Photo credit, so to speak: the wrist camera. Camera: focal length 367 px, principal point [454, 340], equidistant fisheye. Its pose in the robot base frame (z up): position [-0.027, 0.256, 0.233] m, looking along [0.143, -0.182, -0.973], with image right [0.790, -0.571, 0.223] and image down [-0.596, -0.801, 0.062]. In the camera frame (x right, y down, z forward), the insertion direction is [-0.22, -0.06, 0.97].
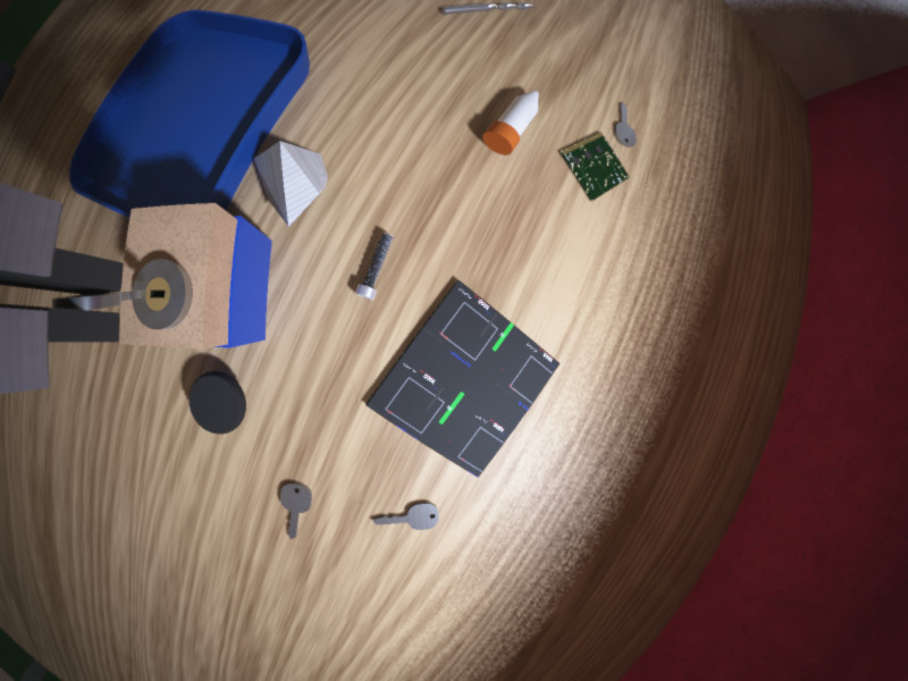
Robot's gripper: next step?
Tilt the held piece's tail end 6° up in the image, pivoting on its tip. Shift the held piece 0.5 mm closer to the camera. Then slide it straight in.
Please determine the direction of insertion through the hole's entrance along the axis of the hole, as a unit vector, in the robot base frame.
[0.00, 0.00, -1.00]
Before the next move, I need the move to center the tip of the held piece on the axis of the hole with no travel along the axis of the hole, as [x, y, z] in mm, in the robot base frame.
[0.6, -0.1, 0.0]
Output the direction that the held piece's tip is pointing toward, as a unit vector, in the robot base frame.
[0.05, 0.10, -0.99]
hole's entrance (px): [157, 294]
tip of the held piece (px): [144, 293]
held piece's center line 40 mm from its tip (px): [77, 302]
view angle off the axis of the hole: 34°
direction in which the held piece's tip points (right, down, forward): [-0.24, -0.17, 0.96]
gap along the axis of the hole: 9.3 mm
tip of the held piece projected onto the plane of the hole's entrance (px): [156, 294]
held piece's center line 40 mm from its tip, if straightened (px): [76, 287]
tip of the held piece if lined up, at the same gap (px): [145, 292]
